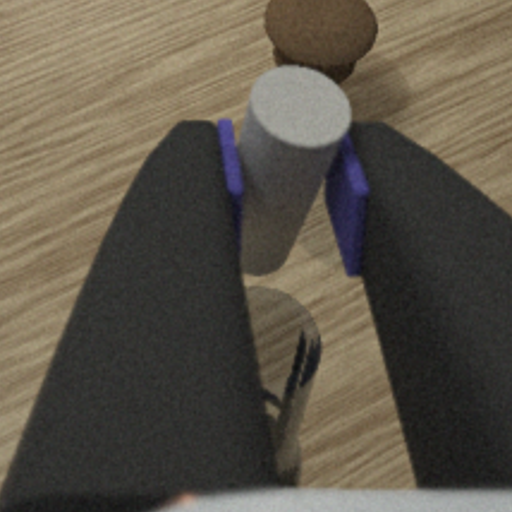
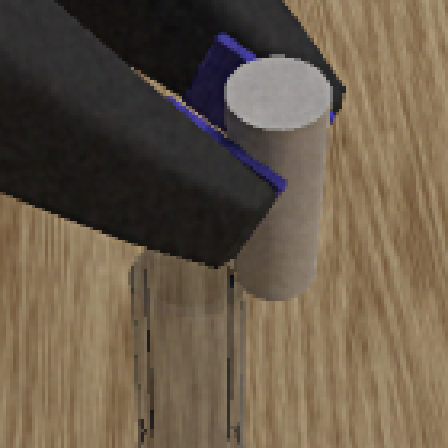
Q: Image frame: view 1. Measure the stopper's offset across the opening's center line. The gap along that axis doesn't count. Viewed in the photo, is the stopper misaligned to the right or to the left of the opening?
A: Left

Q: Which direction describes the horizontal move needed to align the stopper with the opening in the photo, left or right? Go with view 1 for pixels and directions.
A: Right

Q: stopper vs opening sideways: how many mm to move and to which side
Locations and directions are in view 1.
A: 4.2 mm, right

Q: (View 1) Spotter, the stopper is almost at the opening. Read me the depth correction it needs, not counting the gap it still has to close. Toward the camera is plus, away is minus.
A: +13.1 mm

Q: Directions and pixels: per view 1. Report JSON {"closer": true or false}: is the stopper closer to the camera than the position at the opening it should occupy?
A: {"closer": false}

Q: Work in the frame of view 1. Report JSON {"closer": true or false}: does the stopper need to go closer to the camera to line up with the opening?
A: {"closer": true}

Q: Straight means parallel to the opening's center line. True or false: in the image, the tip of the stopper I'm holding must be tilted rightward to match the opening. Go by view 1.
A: True

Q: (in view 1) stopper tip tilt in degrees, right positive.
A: -6.1

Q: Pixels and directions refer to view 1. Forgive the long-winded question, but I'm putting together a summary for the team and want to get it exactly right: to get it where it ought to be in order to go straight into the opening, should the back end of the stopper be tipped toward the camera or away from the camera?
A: Toward
